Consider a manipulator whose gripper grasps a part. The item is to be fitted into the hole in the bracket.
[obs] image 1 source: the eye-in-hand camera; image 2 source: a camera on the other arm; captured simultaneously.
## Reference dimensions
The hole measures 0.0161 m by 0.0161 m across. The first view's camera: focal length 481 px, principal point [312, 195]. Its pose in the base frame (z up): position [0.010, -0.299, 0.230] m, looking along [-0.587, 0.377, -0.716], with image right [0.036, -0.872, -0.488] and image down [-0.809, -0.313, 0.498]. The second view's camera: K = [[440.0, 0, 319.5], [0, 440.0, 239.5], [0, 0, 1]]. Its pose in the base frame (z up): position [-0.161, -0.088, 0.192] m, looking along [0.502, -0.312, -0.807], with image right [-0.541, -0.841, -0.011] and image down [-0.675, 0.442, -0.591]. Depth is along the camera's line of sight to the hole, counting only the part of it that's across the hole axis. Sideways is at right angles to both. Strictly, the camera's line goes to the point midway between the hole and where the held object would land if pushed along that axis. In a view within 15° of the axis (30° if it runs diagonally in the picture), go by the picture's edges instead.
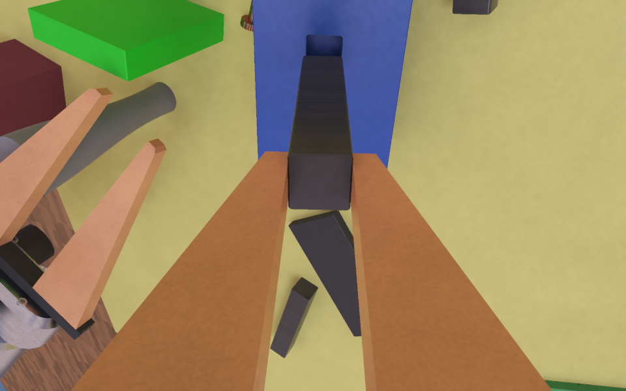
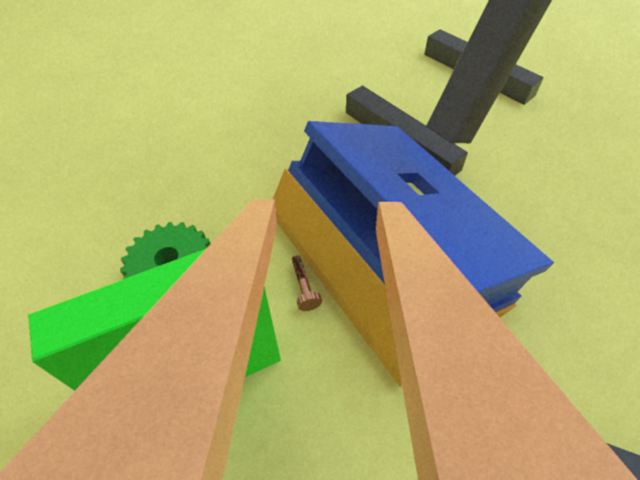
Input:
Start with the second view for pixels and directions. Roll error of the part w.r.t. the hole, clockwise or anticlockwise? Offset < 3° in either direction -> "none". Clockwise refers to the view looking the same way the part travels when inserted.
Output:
none
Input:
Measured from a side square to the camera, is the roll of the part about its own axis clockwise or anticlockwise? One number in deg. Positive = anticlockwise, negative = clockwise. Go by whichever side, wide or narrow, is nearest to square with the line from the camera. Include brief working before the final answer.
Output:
Across its leading end, its midline runs from [435, 127] to [461, 143]
Square to the camera, that would run from [432, 127] to [463, 142]
So it's rolled about 29° clockwise
So: -29
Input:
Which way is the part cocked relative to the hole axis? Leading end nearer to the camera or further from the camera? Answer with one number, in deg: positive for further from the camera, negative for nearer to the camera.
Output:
-3
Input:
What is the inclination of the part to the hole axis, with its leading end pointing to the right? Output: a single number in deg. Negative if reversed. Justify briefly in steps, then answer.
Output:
Leading end at [448, 135]
50 mm back along its center line: [513, 13]
If it were straight, that would be at [522, 17]
The difference has a component of 9.6 px to the left
At about 2.73 px/mm, that's 9.6 / 2.73 = 3.5 mm
Its tail end leans asin(3.5 / 50) = 4° that way, so its leading end points to the right
So: 4
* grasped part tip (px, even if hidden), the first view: [322, 75]
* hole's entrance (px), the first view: [323, 53]
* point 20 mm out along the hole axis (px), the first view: [322, 70]
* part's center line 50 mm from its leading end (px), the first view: [321, 123]
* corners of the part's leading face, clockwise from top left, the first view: [303, 56], [341, 57], [339, 93], [303, 92]
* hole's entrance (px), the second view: [418, 183]
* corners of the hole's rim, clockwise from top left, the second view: [396, 173], [417, 172], [440, 193], [419, 195]
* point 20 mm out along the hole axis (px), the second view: [441, 146]
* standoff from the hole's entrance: 25.9 mm
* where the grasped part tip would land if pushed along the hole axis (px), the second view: [418, 183]
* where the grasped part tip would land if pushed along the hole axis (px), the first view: [323, 53]
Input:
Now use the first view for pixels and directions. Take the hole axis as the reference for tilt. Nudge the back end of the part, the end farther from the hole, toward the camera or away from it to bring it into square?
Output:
Away from it
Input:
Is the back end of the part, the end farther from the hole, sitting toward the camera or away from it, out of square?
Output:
Toward the camera
